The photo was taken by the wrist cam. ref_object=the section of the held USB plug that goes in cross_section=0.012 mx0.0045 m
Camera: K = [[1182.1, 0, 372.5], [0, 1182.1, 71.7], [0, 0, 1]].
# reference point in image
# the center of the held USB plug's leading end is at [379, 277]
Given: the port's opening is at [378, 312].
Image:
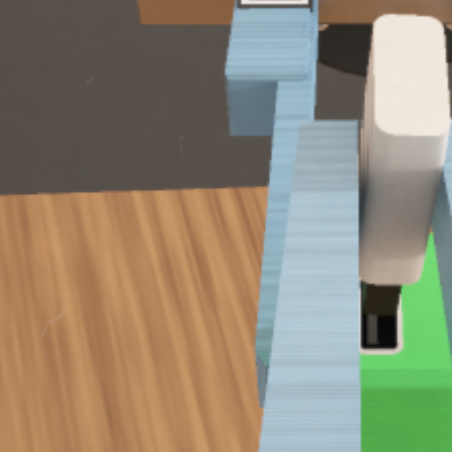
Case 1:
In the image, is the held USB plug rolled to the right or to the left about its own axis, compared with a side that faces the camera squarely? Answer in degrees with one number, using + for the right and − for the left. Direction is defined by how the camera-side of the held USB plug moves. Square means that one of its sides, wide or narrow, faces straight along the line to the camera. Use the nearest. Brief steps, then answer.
Across its leading end, its midline runs from [363, 276] to [395, 277]
Square to the camera, that would run from [363, 274] to [395, 279]
So it's rolled about 8° to the right
Final answer: 8
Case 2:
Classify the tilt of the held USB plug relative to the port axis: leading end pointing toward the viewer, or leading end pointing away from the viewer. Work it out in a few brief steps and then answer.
If it were straight, the held USB plug would be seen about 36° from end-on
It's seen about 33° from end-on
Its tail end leans 36 - 33 = 3° toward the viewer, so its leading end points away from the viewer
Final answer: away
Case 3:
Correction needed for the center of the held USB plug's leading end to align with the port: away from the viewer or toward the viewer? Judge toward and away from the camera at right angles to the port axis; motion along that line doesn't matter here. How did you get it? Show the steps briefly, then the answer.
Leading end at [379, 277], port at [378, 312]
Gap along the axis ≈ 12.5 mm
Pushed straight in, it lands at [378, 329]
Its miss has a component of 17.7 px toward the viewer
Scale that way ≈ 5.85 px/mm
Offset = 17.7 / 5.85 = 3.0 mm
Final answer: away
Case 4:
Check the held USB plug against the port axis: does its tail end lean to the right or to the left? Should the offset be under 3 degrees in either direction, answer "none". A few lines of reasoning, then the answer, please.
Leading end at [379, 277]
30 mm back along its center line: [401, 136]
If it were straight, that would be at [382, 124]
The difference has a component of 18.8 px to the right
At about 8.48 px/mm, that's 18.8 / 8.48 = 2.2 mm
Its tail end leans asin(2.2 / 30) = 4° that way, so its leading end points to the left
Final answer: right
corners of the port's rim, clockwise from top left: [360, 276], [395, 276], [398, 349], [360, 350]
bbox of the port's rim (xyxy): [360, 276, 398, 350]
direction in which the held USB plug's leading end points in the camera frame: [-0.08, 0.68, 0.73]
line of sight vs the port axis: 35 degrees
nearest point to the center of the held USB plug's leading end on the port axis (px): [379, 259]
